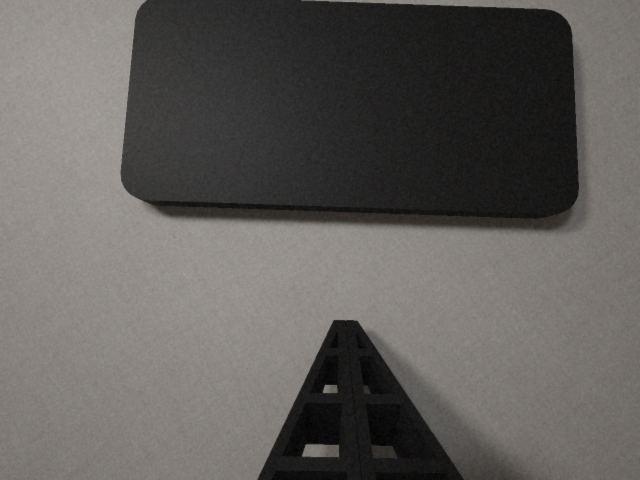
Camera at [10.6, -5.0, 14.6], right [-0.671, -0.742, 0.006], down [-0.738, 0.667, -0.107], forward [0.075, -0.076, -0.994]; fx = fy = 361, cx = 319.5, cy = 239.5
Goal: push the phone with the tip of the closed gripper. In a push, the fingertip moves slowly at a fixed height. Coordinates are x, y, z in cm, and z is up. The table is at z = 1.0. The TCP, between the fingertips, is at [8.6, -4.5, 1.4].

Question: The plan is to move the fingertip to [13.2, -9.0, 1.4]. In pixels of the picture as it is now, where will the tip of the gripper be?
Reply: [349, 156]

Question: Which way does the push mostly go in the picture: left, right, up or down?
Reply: up

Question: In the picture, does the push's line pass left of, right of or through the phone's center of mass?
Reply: Through it

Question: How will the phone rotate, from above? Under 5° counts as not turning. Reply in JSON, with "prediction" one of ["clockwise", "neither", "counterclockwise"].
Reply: {"prediction": "neither"}
